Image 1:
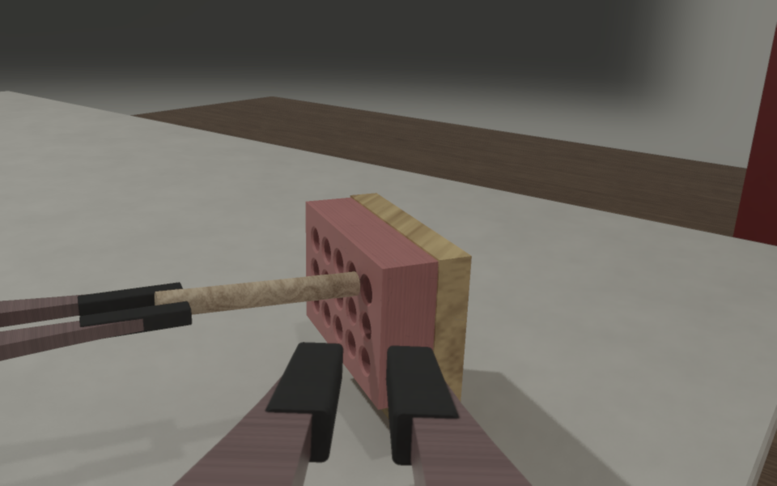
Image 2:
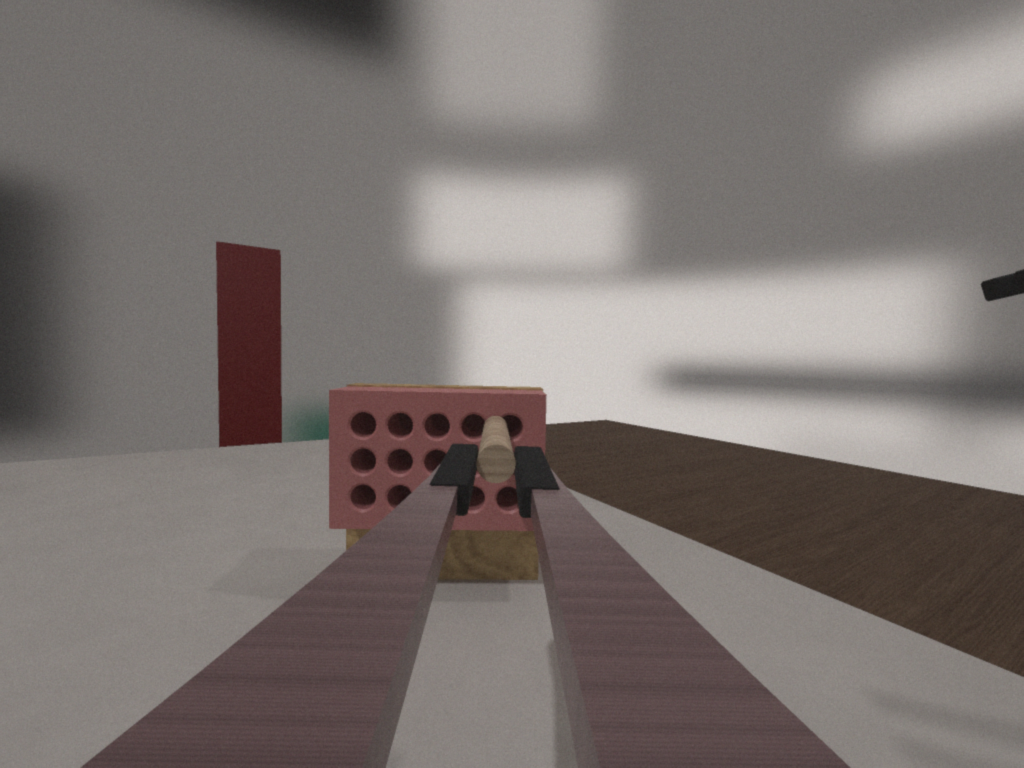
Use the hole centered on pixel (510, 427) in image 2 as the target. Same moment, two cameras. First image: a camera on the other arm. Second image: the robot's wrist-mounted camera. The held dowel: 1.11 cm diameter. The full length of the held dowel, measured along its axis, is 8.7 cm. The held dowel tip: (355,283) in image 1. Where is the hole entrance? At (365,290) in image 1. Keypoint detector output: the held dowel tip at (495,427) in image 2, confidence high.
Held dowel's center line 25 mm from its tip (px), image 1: (303,289)
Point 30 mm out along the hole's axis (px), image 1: (301,299)
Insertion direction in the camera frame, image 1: [0.91, -0.11, 0.40]
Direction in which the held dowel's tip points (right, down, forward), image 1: [0.91, -0.08, 0.42]
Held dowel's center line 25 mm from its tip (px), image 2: (495,434)
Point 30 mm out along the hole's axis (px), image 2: (512,438)
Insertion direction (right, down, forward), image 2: [-0.03, -0.06, 1.00]
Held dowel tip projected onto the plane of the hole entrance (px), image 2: (495,426)
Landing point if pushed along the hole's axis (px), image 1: (359,283)
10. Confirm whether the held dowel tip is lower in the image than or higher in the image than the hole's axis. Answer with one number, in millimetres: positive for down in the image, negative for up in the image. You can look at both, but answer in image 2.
-0.7
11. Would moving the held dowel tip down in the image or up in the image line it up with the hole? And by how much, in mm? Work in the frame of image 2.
0.7 mm down
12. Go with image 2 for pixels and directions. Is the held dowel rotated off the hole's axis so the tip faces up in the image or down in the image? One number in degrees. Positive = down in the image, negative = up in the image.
+2
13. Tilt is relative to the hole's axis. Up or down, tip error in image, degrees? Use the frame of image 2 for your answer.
Down 2°
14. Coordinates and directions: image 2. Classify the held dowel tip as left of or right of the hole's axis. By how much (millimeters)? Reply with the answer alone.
7.3 mm left
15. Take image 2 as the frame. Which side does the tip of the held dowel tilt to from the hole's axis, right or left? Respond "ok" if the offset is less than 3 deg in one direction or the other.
ok
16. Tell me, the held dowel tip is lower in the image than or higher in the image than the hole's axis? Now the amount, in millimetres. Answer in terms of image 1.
3.5 mm higher
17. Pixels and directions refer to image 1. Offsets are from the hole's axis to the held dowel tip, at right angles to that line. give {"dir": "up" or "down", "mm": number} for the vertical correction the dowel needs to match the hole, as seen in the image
{"dir": "down", "mm": 3.5}
